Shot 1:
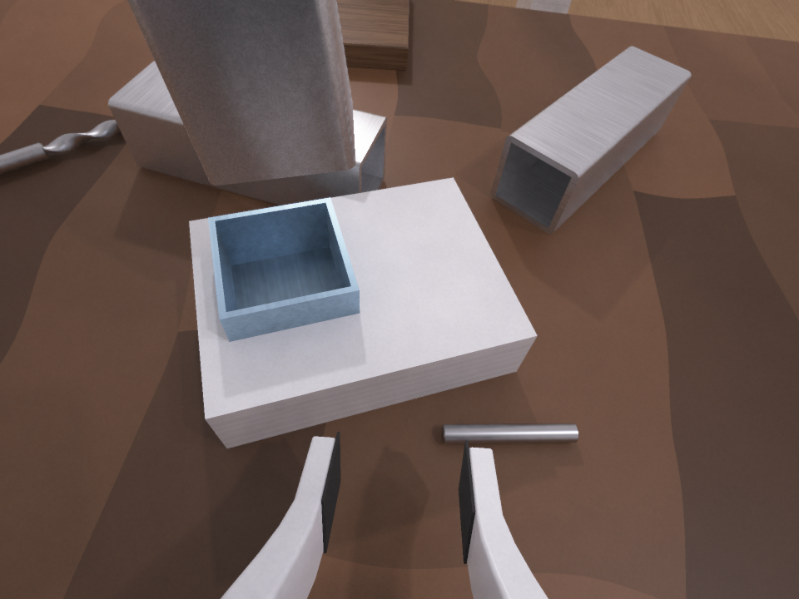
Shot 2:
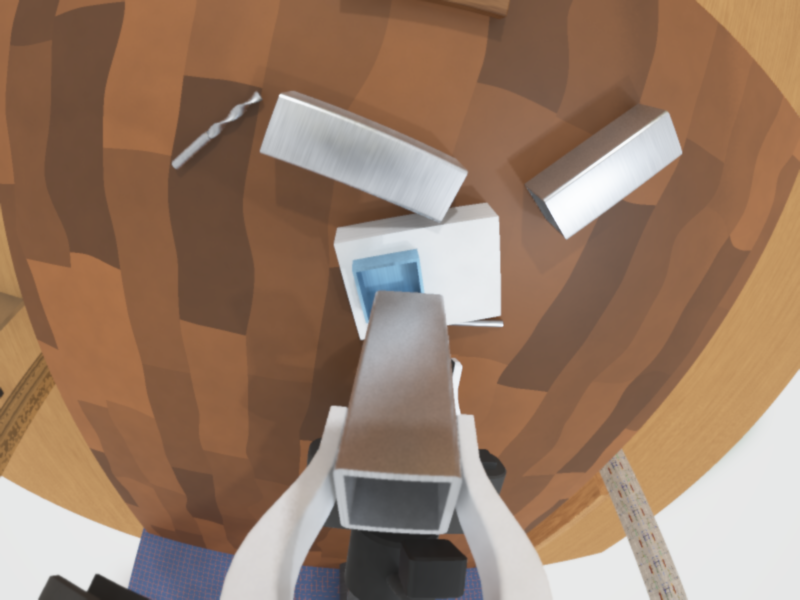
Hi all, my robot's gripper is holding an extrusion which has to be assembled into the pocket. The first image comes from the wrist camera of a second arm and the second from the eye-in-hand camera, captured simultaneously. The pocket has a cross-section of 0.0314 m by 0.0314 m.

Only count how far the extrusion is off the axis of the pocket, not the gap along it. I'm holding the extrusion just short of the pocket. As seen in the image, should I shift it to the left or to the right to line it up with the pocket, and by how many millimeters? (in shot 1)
To the left, 6 mm
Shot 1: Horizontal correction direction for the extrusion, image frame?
left
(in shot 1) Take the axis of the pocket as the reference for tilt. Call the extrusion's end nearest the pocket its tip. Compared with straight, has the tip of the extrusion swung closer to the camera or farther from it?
closer
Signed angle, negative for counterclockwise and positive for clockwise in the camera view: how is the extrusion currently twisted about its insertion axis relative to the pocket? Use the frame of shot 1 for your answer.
12°
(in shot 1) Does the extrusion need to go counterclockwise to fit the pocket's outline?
Yes
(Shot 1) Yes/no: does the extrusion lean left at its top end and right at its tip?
yes
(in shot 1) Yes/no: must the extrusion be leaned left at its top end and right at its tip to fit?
no
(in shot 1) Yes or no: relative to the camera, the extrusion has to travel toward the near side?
Yes
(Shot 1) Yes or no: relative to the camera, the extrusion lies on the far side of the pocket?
Yes
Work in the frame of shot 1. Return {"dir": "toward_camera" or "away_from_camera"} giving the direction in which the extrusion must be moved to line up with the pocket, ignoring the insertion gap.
{"dir": "toward_camera"}
